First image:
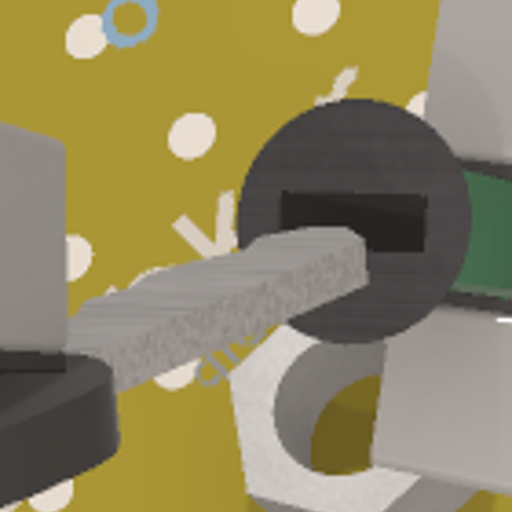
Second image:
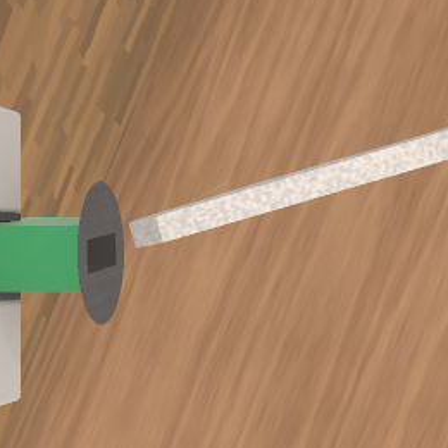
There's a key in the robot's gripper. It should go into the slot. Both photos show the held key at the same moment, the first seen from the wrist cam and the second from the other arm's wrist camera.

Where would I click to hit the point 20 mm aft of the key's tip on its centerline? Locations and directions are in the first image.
(135, 330)
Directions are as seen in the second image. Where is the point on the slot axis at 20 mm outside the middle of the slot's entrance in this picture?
(308, 251)
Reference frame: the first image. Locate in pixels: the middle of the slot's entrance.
(352, 221)
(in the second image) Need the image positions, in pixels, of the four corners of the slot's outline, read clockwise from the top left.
(86, 239), (114, 232), (116, 265), (87, 274)
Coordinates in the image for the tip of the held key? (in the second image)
(133, 234)
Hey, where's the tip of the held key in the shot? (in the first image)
(329, 249)
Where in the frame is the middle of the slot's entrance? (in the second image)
(101, 252)
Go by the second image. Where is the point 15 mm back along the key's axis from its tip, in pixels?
(286, 189)
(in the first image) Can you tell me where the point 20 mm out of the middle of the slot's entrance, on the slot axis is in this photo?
(226, 200)
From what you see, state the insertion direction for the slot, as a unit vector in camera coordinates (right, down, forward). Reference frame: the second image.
[-0.92, 0.00, 0.39]
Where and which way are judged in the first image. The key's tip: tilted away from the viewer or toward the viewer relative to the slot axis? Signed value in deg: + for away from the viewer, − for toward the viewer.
-9
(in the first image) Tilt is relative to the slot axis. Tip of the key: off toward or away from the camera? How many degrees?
Toward, 9°
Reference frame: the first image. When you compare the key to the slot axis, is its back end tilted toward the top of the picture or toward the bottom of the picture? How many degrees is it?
16° down
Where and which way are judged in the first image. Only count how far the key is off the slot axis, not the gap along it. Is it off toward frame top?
No
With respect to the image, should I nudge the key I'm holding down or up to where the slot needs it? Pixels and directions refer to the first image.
up
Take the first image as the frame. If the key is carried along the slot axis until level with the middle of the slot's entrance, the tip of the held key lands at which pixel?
(348, 252)
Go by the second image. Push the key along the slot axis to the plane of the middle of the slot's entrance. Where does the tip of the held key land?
(101, 235)
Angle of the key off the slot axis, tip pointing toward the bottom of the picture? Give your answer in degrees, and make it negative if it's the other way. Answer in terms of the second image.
16
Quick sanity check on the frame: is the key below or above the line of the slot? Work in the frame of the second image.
Above
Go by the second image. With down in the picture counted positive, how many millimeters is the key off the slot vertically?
-2 mm
